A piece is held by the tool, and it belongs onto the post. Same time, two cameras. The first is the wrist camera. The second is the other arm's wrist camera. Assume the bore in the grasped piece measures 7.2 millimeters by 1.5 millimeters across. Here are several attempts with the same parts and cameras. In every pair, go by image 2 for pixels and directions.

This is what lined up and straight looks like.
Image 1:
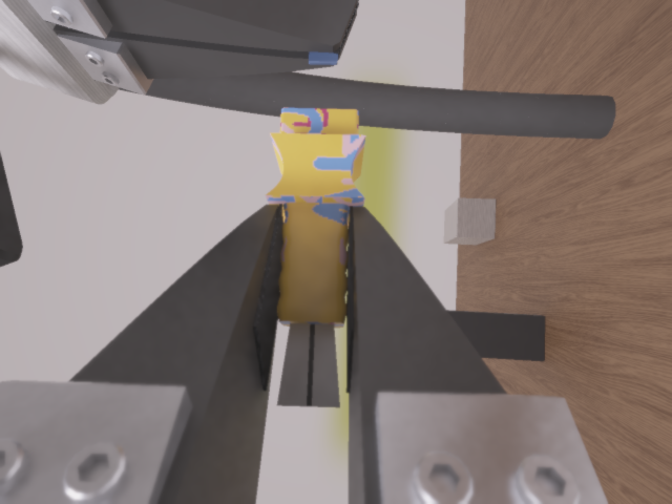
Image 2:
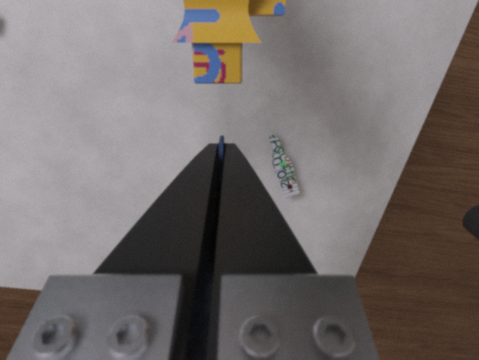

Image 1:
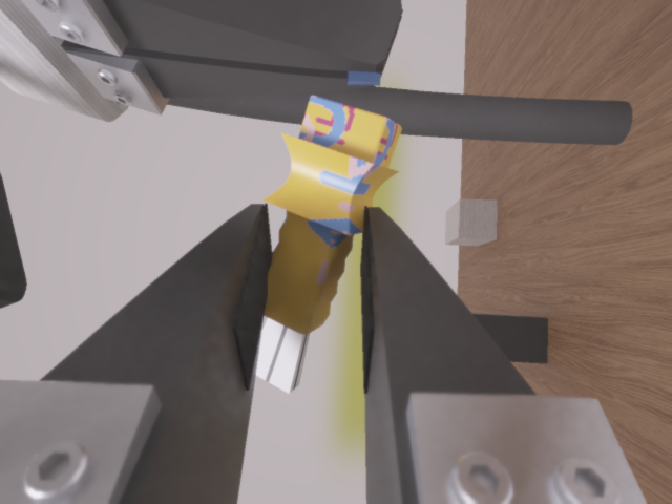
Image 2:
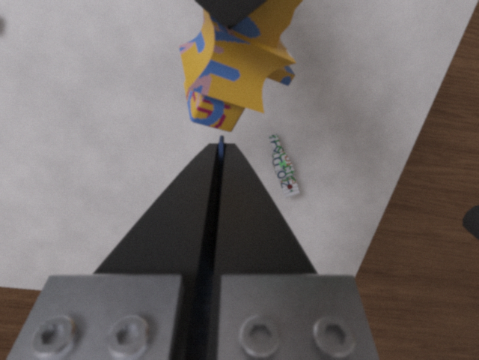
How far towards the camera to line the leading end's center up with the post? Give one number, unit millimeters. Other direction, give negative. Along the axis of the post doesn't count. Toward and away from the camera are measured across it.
-1.1
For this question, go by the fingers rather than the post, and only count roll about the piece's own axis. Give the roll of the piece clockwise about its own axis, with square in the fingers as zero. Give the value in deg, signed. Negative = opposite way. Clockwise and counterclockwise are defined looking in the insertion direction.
-22

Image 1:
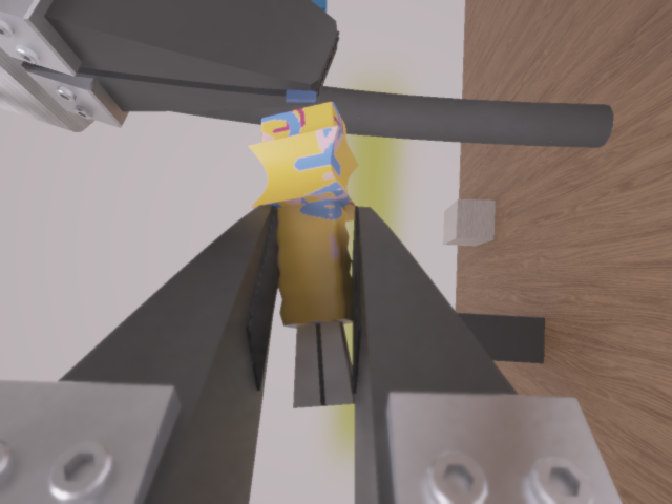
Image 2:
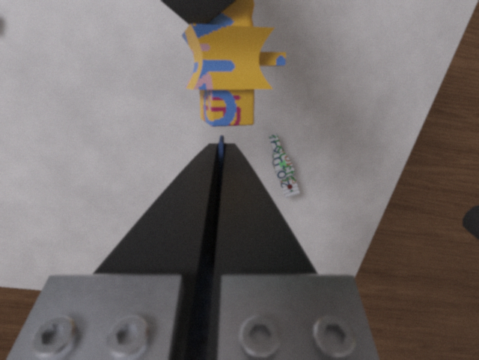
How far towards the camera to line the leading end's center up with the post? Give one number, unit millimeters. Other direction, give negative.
0.8
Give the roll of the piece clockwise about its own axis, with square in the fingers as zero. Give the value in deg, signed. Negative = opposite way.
-15
